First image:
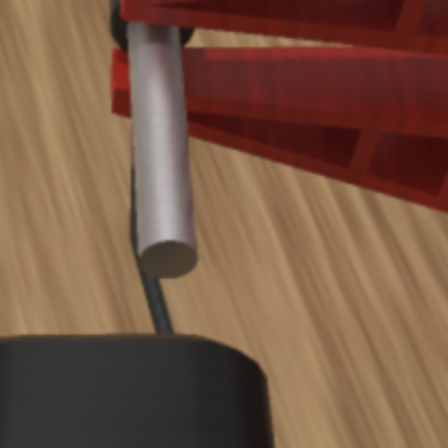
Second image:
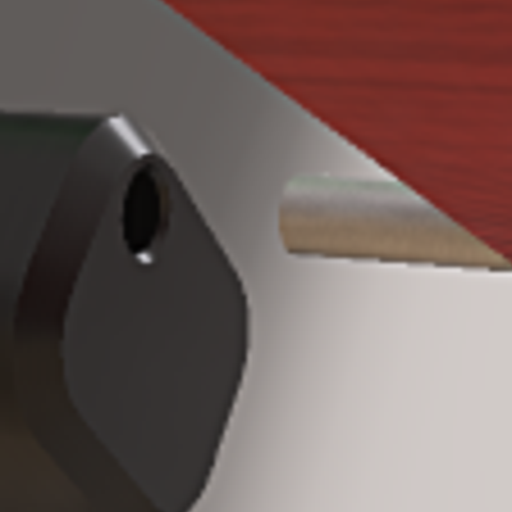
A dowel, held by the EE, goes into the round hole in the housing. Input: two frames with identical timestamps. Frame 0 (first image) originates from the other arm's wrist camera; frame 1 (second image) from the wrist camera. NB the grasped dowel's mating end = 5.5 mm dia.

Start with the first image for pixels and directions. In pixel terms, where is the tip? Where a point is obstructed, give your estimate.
(168, 260)
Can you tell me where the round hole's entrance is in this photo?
(186, 363)
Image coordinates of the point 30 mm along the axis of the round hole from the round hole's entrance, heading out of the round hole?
(169, 124)
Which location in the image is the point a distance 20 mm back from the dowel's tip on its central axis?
(158, 109)
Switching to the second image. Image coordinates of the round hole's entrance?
(146, 213)
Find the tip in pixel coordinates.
(296, 214)
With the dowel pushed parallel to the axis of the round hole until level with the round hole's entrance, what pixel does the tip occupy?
(159, 204)
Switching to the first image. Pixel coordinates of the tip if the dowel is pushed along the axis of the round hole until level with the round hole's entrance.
(175, 354)
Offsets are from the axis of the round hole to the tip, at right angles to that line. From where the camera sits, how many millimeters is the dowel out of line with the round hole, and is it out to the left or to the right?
1 mm, to the left
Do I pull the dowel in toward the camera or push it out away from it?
Push it out away from the camera, 2 mm.
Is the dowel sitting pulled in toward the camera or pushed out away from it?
Pulled in toward the camera, 2 mm.
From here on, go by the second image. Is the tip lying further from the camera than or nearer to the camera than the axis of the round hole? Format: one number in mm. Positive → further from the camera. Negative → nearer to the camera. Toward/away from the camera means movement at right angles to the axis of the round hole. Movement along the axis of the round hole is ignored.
2
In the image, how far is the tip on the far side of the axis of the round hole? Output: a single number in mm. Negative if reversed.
2
